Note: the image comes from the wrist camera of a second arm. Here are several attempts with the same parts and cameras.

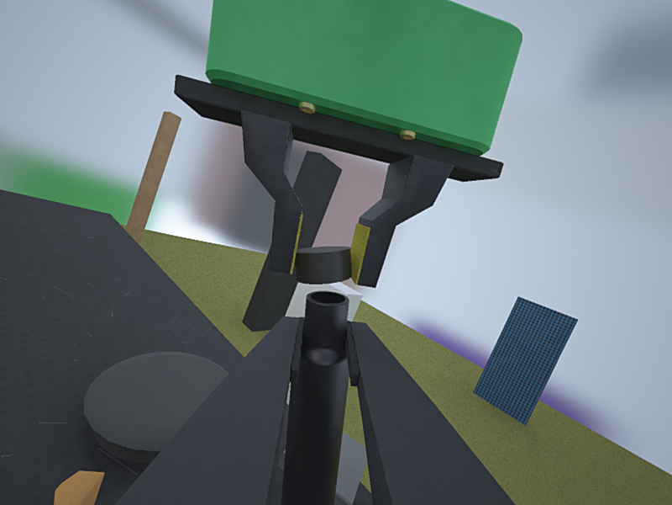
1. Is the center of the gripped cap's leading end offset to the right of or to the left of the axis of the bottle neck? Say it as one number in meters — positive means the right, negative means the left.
-0.002

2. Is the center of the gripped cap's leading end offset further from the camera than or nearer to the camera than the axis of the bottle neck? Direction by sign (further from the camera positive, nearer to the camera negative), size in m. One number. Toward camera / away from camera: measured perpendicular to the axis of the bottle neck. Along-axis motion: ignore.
0.004

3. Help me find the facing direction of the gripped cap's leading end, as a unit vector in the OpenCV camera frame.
[0.06, 0.99, 0.13]

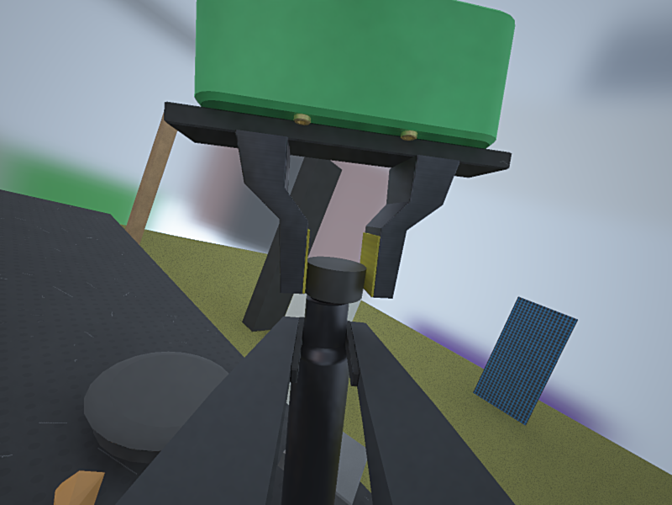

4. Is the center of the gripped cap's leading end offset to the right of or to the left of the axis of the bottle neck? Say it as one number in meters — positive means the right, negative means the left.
0.002

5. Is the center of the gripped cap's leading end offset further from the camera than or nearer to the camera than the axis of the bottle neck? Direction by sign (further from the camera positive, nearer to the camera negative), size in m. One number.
-0.003

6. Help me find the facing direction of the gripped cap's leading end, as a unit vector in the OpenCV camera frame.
[-0.14, 0.98, 0.17]

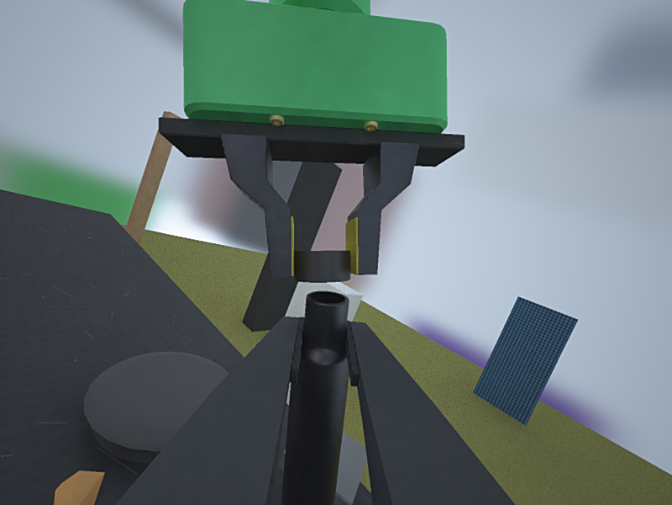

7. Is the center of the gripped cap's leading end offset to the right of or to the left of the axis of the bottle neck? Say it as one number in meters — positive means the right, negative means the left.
-0.003

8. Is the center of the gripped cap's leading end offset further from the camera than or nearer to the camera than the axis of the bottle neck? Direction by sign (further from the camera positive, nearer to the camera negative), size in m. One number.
0.004

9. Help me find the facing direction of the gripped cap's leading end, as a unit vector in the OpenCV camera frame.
[0.01, 1.00, 0.00]

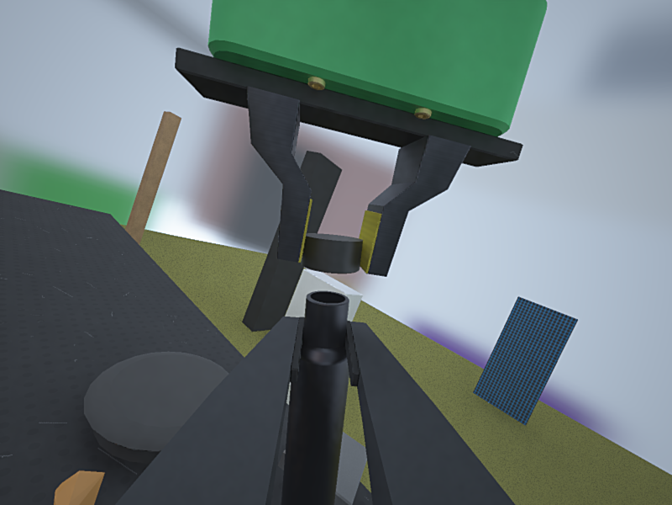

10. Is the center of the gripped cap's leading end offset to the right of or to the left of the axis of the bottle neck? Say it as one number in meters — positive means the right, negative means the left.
0.000

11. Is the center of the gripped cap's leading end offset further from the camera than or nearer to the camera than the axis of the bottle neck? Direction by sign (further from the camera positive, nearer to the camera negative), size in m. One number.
0.001

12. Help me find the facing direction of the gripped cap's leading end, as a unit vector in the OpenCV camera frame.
[-0.10, 0.98, 0.16]

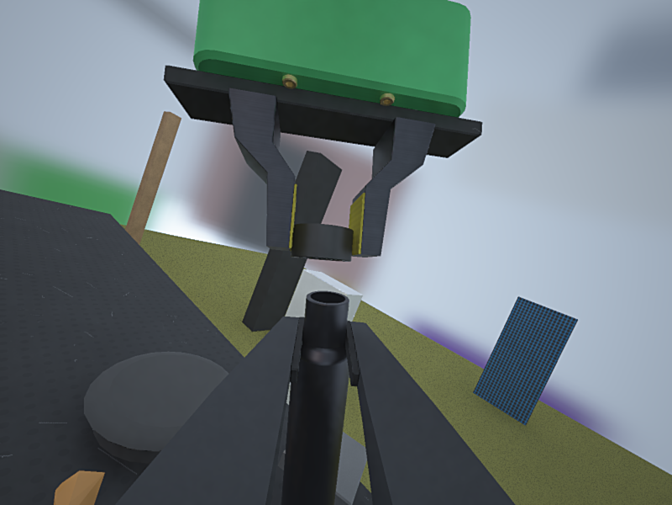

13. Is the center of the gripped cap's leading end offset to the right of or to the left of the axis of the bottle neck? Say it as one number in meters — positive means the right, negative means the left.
-0.004

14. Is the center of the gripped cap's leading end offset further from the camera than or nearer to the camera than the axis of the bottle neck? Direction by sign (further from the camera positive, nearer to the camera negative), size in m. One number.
-0.002

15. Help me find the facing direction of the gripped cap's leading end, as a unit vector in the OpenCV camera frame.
[-0.08, 1.00, -0.05]
